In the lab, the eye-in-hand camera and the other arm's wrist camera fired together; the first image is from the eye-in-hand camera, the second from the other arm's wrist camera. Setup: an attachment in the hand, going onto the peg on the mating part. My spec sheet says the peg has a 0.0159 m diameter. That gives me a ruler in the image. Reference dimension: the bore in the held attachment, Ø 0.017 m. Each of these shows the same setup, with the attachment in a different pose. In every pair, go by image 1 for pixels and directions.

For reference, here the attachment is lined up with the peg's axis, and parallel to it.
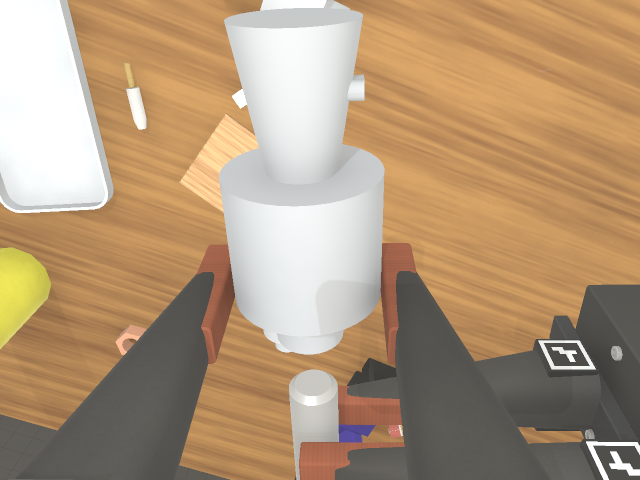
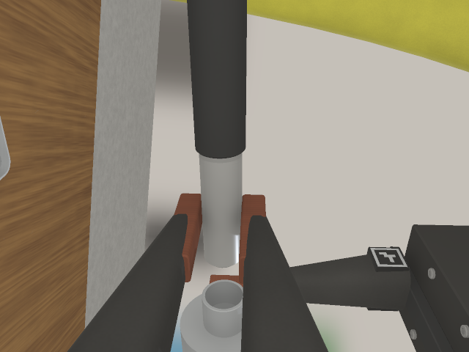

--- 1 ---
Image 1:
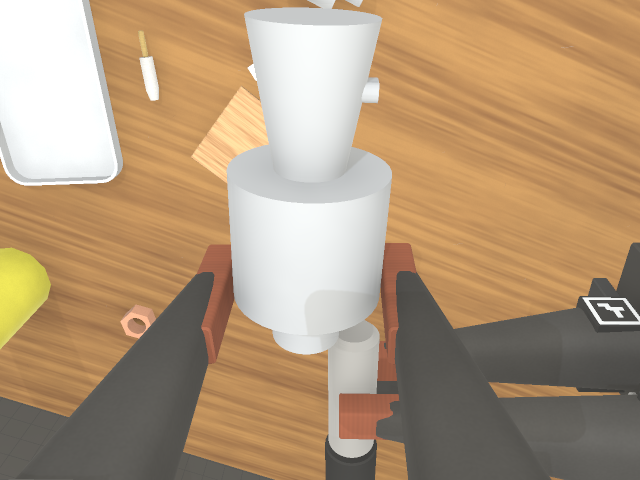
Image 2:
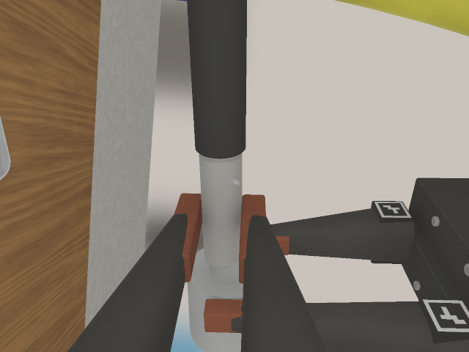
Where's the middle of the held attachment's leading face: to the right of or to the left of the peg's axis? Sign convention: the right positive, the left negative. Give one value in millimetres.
-14.6

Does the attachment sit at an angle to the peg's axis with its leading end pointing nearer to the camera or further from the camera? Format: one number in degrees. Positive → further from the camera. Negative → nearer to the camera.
-1

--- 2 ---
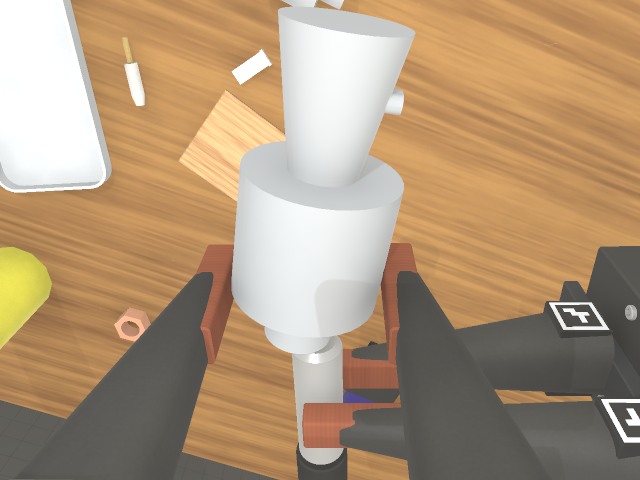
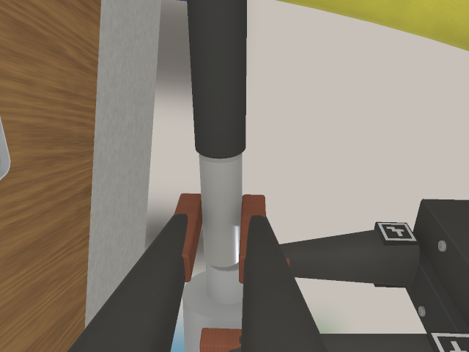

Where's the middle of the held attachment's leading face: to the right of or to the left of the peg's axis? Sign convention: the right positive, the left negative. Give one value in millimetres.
-5.7

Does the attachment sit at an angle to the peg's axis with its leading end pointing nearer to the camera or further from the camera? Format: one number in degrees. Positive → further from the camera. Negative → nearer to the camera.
1
